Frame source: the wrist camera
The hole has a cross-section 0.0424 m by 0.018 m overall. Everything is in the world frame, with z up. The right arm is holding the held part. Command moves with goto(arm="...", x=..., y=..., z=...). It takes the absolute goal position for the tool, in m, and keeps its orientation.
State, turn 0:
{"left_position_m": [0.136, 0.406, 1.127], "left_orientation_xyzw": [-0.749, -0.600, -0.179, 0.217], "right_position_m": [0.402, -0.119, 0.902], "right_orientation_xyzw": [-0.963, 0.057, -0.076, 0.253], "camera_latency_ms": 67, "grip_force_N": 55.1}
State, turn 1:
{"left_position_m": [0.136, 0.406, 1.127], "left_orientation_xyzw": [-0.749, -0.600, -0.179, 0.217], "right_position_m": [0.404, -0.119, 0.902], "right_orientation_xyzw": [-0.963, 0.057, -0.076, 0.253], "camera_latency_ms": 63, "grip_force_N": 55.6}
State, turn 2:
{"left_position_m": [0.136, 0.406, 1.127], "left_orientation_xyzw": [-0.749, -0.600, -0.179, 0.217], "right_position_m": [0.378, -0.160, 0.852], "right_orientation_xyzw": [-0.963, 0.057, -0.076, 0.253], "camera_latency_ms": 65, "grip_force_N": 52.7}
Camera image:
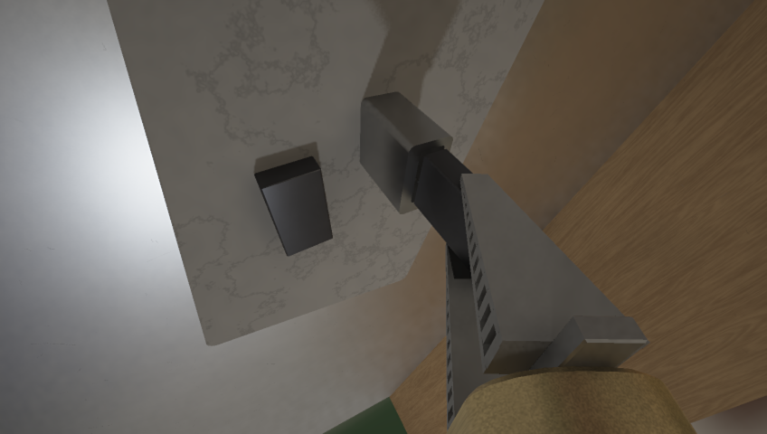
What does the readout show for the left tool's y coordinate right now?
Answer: 0.406
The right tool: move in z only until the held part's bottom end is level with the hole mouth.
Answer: goto(arm="right", x=0.378, y=-0.160, z=0.850)
